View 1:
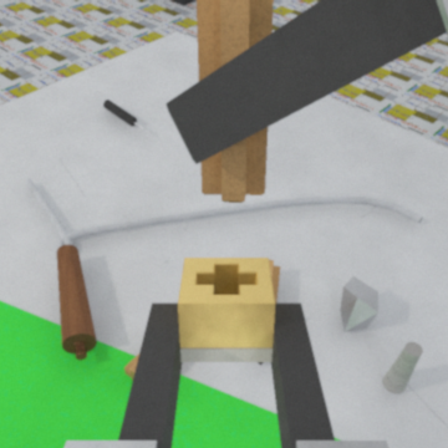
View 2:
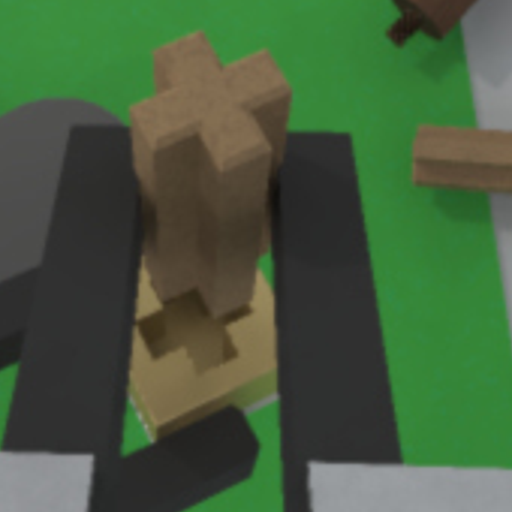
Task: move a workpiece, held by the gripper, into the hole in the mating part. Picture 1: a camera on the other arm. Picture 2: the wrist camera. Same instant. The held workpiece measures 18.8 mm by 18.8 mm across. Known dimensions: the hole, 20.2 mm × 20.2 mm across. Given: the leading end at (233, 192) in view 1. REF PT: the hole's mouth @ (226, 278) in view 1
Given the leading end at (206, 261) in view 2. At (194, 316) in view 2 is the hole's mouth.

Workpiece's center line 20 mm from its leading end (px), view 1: (233, 123)
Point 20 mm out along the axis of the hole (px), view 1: (226, 222)
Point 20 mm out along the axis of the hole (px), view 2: (194, 275)
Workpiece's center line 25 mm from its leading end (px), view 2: (208, 194)
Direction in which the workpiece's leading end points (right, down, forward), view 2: [0.00, 0.45, 0.89]
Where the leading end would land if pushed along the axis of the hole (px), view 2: (204, 323)
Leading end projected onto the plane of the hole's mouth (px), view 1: (232, 276)

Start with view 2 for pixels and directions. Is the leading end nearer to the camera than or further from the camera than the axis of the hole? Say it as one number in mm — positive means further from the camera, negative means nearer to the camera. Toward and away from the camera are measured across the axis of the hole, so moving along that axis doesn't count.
-1.3

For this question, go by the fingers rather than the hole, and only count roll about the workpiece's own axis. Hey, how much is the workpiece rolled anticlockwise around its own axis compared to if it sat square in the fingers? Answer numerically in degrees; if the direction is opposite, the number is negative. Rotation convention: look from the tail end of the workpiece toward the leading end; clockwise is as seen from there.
+28
